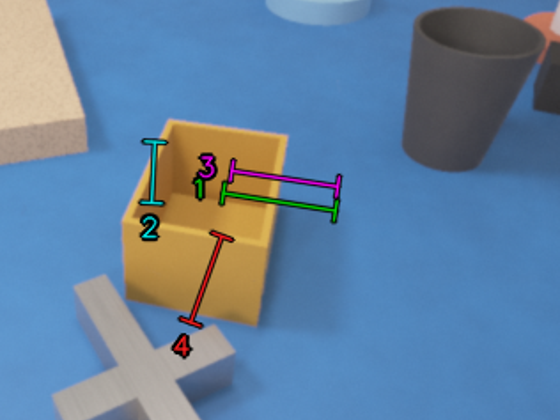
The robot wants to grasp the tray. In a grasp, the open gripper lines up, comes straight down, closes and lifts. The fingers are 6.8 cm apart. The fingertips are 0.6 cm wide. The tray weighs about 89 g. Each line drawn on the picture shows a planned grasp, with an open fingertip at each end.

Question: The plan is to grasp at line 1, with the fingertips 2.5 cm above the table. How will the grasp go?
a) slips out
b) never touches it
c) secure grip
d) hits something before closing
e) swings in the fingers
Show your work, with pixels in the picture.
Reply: Open fingertips: (223, 193) and (335, 210)
Way in: clear.
The fingers overlap it by 3.4 cm from their tips.
Width at the pads: 0.3 cm
Once gripped, the pads press on it head-on.
Weight: about 89 g
Center of mass: (208, 221), 4.5 cm horizontally from the middle of where it's gripped
The pads can hold that.
Answer: c
